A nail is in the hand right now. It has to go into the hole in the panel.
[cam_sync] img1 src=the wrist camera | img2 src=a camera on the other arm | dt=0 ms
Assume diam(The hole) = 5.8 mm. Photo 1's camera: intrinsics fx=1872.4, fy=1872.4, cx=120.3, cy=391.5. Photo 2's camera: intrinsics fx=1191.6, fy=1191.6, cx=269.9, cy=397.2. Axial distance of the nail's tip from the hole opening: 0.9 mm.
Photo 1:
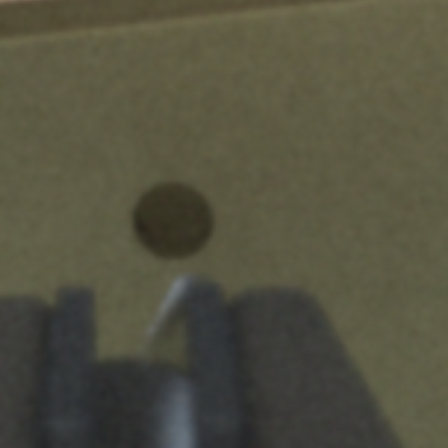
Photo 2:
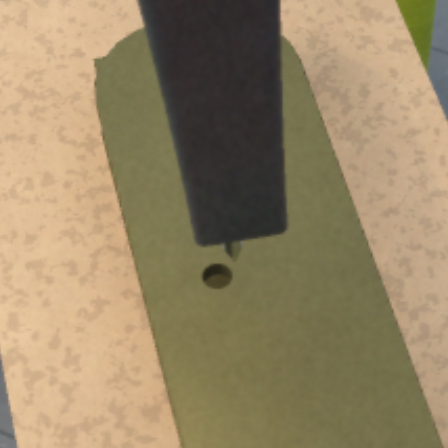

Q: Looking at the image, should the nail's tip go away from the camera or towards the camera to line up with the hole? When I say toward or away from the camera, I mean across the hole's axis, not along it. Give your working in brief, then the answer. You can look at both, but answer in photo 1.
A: Photo 1: tip at (208,275), hole at (173,221)
Photo 2: tip at (234,260), hole at (217,276)
Let g be the gap along the axis, d the offset away from photo 1's camera, and s the offset to the right in photo 1
s ≈ 3.2 mm
In photo 1 it looks 3.2 mm out along the axis: 0.33 g + 0.94 d - 0.03 s = 3.2
In photo 2 it looks 2.8 mm out along the axis: 0.55 g - 0.1 d + 0.83 s = 2.8
Solving: g = 0.8 mm, d = 3.2 mm
Answer: Towards
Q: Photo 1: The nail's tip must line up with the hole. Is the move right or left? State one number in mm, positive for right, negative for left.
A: -3.2
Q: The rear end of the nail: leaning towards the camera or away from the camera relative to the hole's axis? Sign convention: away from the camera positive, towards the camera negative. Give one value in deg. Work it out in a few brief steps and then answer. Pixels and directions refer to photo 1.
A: Tip at (208,275)
20 mm back along its center line: (161,372)
If it were straight, that would be at (190,388)
The difference has a component of 9.6 px towards the camera
At about 14.8 px/mm, that's 9.6 / 14.8 = 0.6 mm
Its rear end leans asin(0.6 / 20) = 2° that way, so its tip points away from the camera
Answer: -2
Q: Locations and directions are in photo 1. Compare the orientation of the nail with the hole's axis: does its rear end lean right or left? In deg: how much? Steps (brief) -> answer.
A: Tip at (208,275)
20 mm back along its center line: (161,372)
If it were straight, that would be at (190,388)
The difference has a component of 31.7 px left
At about 16.2 px/mm, that's 31.7 / 16.2 = 2.0 mm
Its rear end leans asin(2.0 / 20) = 6° that way, so its tip points right
Answer: Left, 6°
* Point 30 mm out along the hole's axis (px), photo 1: (135,392)
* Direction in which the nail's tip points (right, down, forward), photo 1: [0.19, -0.36, 0.92]
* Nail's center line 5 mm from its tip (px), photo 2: (232,247)
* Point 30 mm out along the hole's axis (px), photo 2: (209,177)
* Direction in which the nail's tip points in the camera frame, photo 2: [0.04, 0.38, 0.93]
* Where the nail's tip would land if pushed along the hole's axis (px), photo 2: (234,262)
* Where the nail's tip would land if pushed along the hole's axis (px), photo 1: (208,270)
